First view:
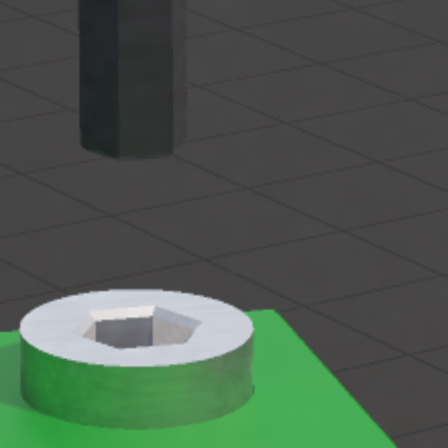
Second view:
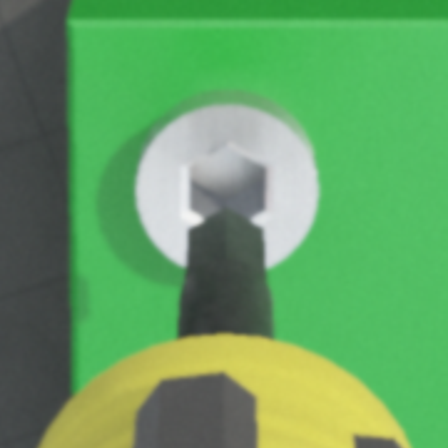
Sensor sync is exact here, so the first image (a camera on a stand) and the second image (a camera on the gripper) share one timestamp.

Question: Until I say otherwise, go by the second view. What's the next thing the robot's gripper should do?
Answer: It's lined up and straight, so guide it straight in.
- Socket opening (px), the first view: (136, 327)
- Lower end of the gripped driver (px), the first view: (133, 147)
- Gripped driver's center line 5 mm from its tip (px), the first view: (133, 63)
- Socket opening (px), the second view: (227, 191)
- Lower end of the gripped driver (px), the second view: (226, 247)
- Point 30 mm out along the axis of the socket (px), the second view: (227, 360)
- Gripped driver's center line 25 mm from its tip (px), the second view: (225, 404)
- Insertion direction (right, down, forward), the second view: [0.00, -0.19, 0.98]
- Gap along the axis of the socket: 10.9 mm
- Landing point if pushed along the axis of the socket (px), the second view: (226, 193)
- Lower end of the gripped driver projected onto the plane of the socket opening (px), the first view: (134, 326)
